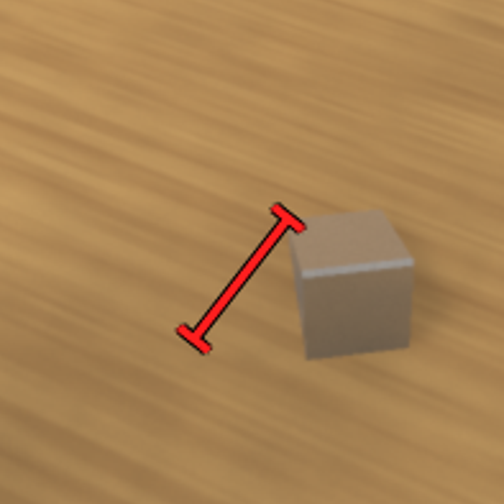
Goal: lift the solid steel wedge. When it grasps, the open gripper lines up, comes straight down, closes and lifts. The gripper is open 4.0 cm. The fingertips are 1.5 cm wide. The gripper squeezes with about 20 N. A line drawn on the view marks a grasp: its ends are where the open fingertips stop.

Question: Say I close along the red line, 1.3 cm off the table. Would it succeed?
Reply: No
